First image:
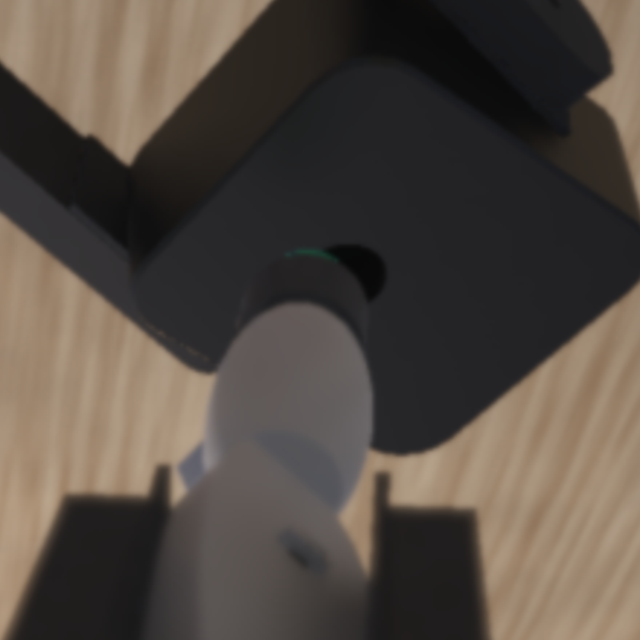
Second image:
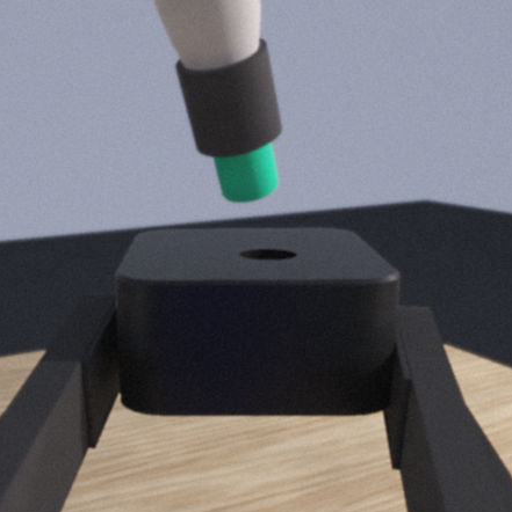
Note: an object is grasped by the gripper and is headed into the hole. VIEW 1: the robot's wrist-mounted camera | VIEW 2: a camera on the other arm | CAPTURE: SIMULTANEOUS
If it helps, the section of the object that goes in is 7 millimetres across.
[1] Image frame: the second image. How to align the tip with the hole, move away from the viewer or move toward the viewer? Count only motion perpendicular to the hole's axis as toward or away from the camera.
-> away

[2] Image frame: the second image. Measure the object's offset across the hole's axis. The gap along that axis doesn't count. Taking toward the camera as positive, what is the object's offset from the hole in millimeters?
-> 7.9 mm

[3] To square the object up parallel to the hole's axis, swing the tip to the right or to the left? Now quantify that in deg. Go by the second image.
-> 11.6° left

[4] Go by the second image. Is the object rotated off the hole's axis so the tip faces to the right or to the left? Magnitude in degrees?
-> 11.6° right

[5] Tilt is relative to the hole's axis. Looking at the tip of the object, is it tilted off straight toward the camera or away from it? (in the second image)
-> Away

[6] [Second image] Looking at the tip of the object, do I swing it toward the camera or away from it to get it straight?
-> Toward

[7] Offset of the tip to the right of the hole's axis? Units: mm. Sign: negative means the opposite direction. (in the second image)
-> -2.4

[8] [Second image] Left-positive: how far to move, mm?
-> -2.4 mm
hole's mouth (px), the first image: [343, 278]
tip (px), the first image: [307, 289]
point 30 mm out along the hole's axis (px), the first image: [375, 523]
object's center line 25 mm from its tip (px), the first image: [292, 394]
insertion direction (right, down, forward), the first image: [0.00, -0.77, 0.63]
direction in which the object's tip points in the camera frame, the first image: [0.14, -0.46, 0.87]
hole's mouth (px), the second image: [268, 254]
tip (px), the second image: [250, 188]
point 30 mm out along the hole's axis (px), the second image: [272, 15]
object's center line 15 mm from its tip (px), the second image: [223, 68]
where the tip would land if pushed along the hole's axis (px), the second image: [249, 266]
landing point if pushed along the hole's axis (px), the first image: [299, 216]
